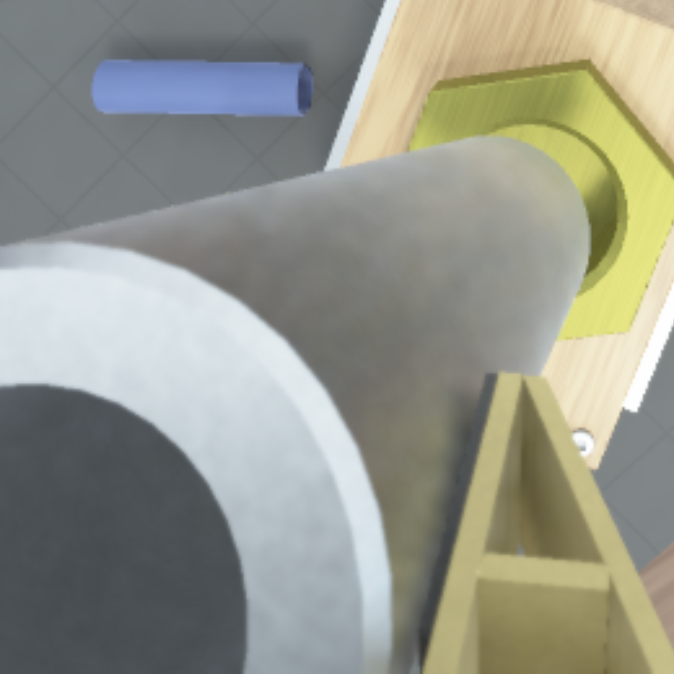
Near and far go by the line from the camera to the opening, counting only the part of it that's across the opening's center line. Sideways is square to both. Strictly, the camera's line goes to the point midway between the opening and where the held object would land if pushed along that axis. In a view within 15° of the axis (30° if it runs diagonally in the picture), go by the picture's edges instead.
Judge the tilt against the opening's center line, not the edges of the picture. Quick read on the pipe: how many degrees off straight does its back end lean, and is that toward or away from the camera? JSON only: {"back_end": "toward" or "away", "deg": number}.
{"back_end": "toward", "deg": 14}
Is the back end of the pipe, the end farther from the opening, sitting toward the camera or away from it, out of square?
Toward the camera
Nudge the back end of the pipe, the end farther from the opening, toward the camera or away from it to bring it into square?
Away from it
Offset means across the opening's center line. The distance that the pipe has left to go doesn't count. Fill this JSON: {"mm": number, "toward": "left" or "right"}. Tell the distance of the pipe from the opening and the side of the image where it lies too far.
{"mm": 5.4, "toward": "left"}
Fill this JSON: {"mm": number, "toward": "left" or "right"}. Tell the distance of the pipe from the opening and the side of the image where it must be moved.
{"mm": 5.4, "toward": "right"}
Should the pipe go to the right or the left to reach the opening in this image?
The right
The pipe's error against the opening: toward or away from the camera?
Toward
